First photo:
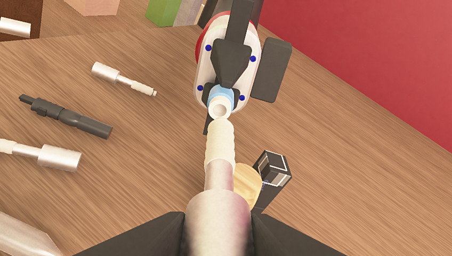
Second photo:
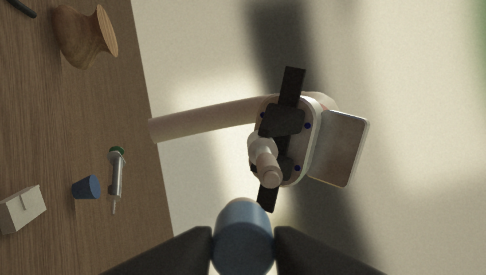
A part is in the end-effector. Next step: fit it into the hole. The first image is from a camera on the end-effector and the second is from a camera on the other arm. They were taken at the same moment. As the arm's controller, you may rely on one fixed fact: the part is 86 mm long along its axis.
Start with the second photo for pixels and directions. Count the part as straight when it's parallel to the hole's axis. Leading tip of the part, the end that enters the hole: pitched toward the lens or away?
Away
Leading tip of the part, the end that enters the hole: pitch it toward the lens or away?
Toward the lens
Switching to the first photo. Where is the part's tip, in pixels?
(220, 123)
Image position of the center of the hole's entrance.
(219, 110)
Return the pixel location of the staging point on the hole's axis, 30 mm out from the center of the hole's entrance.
(216, 135)
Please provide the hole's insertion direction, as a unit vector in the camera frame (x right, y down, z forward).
[0.04, -0.47, 0.88]
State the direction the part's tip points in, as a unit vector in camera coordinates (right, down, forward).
[0.00, -0.49, 0.87]
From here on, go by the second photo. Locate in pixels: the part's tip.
(271, 180)
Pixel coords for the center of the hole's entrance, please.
(242, 217)
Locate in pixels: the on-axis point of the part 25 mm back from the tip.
(267, 165)
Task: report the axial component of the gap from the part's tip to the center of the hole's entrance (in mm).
41.6
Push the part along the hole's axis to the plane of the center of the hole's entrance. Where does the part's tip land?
(283, 216)
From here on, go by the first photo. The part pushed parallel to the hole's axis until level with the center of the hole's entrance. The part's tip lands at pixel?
(224, 90)
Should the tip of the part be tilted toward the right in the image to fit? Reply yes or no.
yes
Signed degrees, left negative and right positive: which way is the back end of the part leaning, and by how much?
+2.4°
